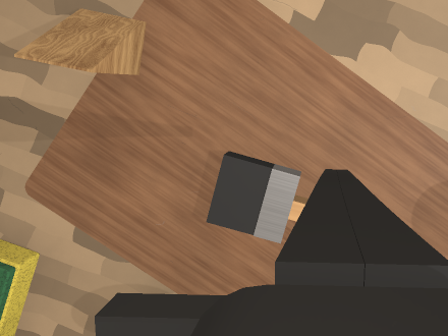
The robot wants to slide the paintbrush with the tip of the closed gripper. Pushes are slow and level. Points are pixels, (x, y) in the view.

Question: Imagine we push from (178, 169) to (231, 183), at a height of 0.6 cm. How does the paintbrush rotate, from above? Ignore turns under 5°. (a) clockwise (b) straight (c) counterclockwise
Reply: b
